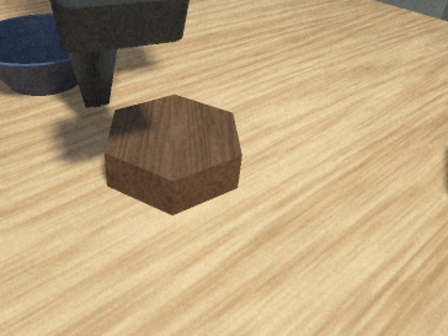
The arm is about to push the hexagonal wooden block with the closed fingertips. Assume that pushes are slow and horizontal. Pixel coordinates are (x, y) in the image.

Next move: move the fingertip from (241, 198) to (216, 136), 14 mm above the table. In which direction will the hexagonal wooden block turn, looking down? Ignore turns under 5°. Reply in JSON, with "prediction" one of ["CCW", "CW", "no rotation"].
{"prediction": "CCW"}
